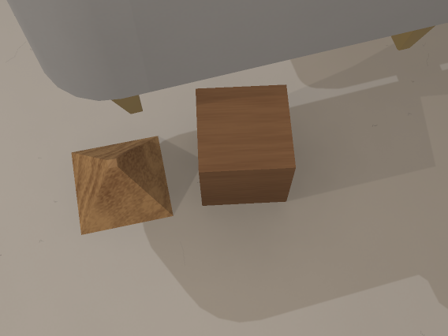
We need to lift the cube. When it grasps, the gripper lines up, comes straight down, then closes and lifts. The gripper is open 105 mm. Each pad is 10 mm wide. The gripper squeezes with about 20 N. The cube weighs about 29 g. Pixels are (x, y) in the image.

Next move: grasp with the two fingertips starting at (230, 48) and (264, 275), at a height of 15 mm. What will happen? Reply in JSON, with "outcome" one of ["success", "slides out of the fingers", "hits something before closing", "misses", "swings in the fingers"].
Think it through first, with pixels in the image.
Way in: clear.
The fingers overlap it by 22 mm from their tips.
Width at the pads: 36 mm
Once gripped, the pads press on it head-on.
Weight: about 29 g
Center of mass: (242, 147), 1 mm horizontally from the middle of where it's gripped
The pads can hold that.
Answer: {"outcome": "success"}
